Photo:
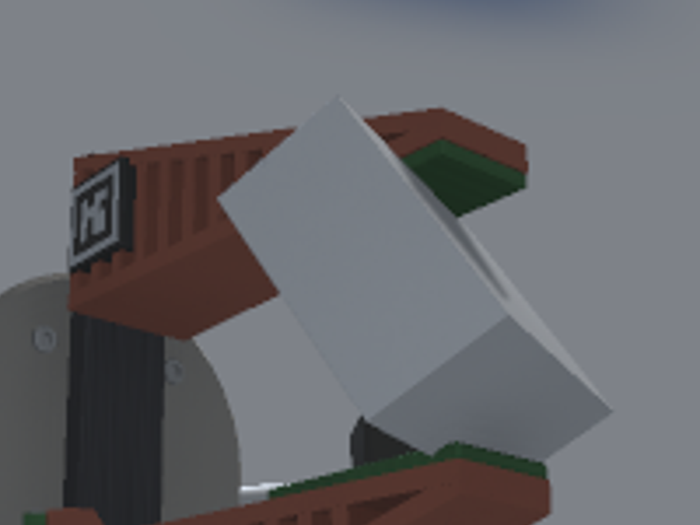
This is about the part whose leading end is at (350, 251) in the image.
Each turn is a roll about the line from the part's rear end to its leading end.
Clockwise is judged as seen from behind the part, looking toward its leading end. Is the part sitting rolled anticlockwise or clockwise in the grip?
clockwise
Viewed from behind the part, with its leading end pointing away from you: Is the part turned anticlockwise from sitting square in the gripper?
no
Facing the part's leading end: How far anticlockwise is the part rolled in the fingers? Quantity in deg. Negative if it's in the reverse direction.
30
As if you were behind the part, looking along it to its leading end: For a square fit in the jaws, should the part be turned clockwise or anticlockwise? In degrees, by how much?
anticlockwise, 30°
